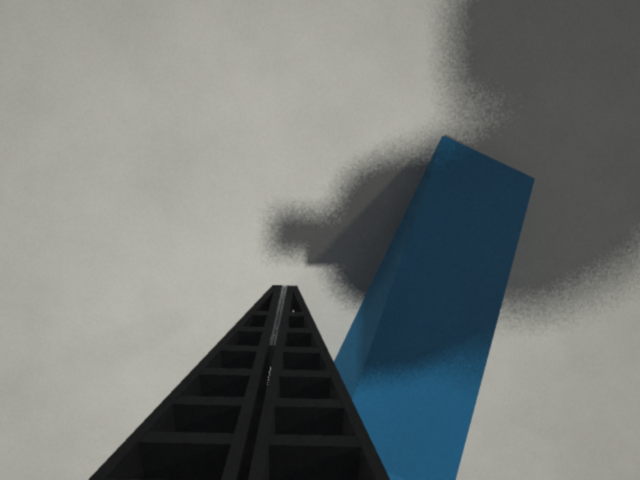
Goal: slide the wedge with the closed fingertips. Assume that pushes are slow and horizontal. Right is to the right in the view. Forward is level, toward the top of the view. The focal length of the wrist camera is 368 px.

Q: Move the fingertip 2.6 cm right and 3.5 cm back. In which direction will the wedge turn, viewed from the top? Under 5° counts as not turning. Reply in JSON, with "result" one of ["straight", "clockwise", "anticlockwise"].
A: {"result": "anticlockwise"}

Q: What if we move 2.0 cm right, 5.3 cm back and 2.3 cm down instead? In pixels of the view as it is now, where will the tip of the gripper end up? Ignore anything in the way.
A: (338, 397)
